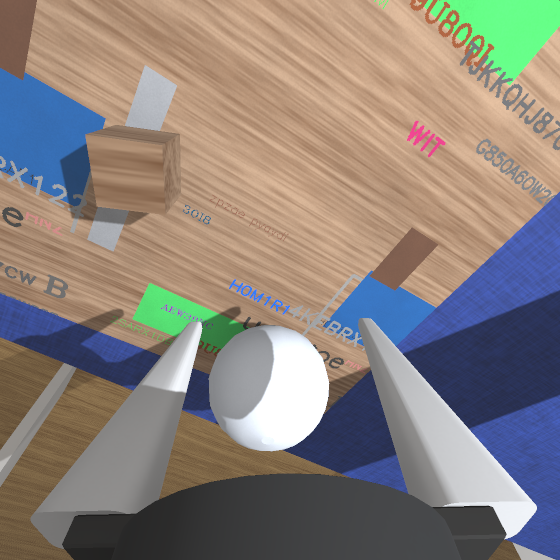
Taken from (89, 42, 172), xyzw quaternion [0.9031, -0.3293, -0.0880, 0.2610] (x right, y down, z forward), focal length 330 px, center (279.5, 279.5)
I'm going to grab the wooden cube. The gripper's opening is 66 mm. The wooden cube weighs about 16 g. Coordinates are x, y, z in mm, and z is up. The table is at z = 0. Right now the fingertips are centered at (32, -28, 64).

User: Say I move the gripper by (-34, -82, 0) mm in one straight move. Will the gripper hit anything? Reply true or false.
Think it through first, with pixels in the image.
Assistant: Path of the gripper's tip: (280, 324) to (326, 441)
Height above the table: 64 mm to 64 mm
After 52 mm, a finger hits the ball at (243, 404).
Answer: true
